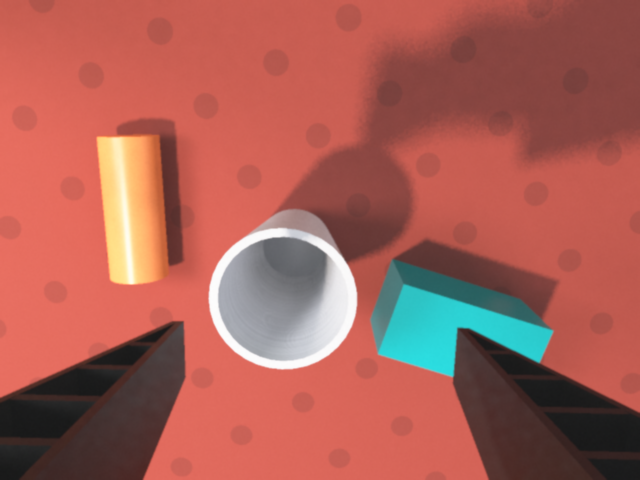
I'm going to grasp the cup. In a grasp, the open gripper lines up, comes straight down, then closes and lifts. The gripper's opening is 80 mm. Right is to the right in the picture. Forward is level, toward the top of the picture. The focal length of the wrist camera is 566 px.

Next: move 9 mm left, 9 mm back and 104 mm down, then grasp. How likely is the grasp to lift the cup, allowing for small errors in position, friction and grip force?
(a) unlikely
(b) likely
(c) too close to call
c

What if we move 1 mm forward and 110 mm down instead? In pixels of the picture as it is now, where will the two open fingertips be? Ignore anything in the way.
(238, 254) and (403, 258)

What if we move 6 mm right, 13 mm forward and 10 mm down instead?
(209, 296) and (468, 302)

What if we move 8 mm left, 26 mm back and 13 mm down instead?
(173, 406) and (415, 412)

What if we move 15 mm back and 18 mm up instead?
(172, 427) and (466, 434)
